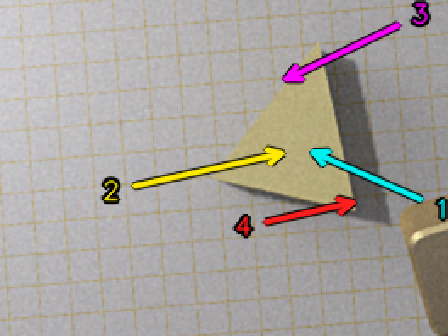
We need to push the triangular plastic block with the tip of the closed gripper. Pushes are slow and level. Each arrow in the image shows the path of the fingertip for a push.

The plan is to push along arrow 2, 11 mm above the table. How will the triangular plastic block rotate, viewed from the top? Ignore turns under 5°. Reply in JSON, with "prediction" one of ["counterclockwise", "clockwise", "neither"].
{"prediction": "counterclockwise"}
